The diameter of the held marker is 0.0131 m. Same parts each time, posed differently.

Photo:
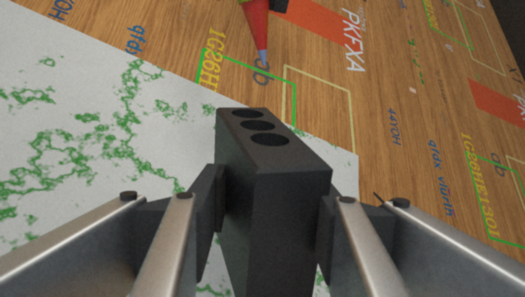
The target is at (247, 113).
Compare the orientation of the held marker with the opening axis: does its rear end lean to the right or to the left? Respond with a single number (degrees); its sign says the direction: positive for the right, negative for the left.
-13
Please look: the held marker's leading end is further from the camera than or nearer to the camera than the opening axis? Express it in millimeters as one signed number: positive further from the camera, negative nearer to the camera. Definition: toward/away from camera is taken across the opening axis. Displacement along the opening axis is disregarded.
+2
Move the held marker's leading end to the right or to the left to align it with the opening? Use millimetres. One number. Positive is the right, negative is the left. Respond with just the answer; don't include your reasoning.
-5
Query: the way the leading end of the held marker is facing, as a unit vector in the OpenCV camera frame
[0.15, 0.95, 0.27]
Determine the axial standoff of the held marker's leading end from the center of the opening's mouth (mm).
20 mm

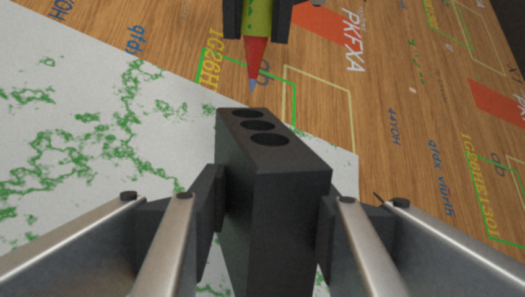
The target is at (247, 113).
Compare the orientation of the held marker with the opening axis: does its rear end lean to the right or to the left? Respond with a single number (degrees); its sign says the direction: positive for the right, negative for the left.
0
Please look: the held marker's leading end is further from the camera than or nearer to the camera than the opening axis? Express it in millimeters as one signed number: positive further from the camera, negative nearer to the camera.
+14
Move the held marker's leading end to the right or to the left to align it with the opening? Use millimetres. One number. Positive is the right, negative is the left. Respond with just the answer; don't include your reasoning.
-1
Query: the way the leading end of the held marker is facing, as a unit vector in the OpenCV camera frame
[-0.08, 0.94, 0.33]
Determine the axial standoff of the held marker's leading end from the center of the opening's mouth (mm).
6 mm

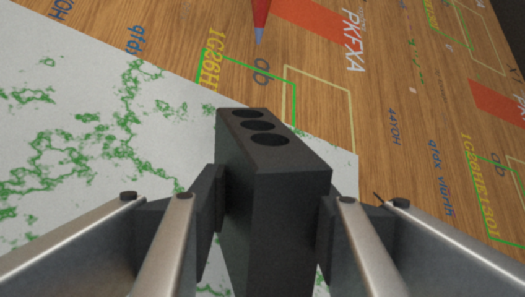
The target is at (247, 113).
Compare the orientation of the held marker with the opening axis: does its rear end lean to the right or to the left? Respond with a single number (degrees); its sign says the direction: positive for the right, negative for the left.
0
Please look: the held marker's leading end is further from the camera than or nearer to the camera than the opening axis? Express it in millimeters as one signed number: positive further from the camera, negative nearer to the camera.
-1
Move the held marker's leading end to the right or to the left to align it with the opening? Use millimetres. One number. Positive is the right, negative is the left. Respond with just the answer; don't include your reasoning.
-2
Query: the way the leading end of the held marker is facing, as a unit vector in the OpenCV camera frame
[-0.08, 0.93, 0.36]
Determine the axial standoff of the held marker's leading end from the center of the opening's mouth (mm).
29 mm

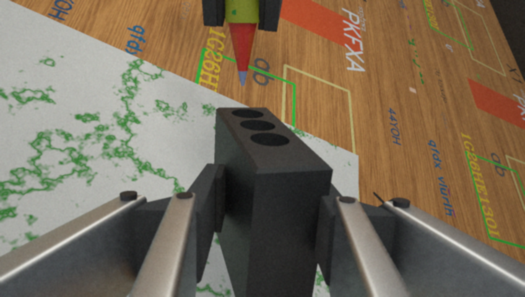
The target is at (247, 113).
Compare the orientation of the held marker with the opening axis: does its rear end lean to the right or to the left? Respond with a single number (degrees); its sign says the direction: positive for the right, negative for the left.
-4
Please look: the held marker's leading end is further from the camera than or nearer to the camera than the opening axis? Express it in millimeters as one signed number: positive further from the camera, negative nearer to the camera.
-1
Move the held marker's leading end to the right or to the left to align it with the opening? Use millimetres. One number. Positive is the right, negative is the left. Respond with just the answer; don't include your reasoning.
+3
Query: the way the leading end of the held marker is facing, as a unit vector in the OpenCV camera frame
[-0.02, 0.94, 0.35]
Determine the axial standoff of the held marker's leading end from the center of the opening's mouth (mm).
12 mm

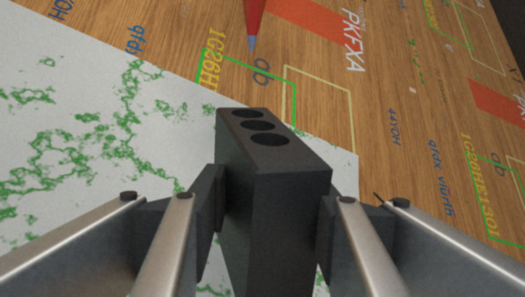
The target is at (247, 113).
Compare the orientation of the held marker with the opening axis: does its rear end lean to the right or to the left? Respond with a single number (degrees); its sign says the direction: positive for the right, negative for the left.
0
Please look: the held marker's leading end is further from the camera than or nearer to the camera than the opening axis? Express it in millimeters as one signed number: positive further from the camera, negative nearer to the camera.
-5
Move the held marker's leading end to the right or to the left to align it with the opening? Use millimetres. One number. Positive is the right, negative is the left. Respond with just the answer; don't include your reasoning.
0
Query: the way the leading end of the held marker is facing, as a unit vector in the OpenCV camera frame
[-0.08, 0.90, 0.42]
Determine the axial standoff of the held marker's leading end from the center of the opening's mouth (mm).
26 mm

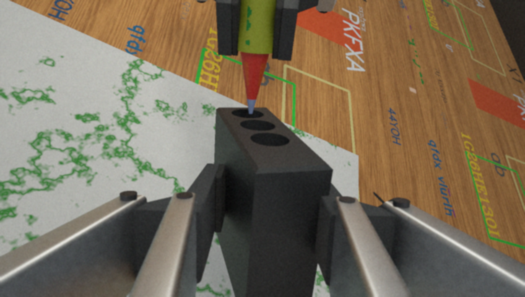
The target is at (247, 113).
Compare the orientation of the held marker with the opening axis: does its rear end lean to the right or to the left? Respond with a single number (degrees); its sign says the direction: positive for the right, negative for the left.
0
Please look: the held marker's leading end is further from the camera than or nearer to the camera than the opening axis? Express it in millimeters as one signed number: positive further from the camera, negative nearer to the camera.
-6
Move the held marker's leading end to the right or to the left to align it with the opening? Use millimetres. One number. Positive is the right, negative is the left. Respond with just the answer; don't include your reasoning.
-1
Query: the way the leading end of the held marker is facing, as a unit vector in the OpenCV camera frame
[-0.08, 0.93, 0.36]
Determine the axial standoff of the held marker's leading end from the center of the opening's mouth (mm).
2 mm
